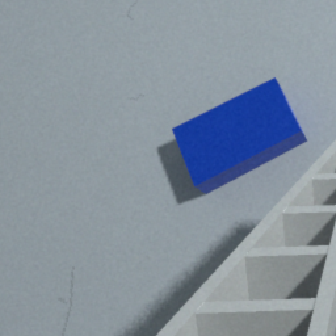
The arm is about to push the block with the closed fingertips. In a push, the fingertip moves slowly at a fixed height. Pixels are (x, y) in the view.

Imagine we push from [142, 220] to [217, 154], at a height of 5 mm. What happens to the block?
It slides along with almost no turn.
